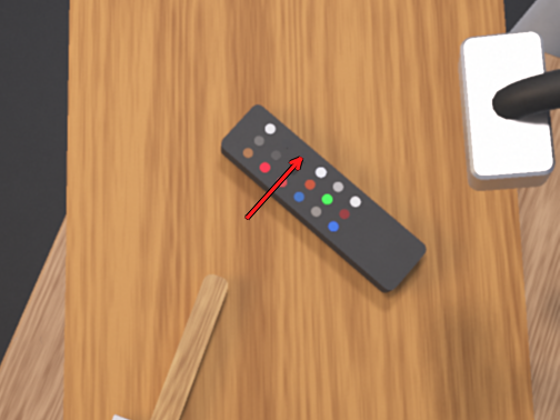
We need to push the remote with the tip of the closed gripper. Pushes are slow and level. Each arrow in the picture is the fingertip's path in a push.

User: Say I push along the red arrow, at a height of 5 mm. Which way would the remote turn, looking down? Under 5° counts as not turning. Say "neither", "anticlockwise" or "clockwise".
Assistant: clockwise
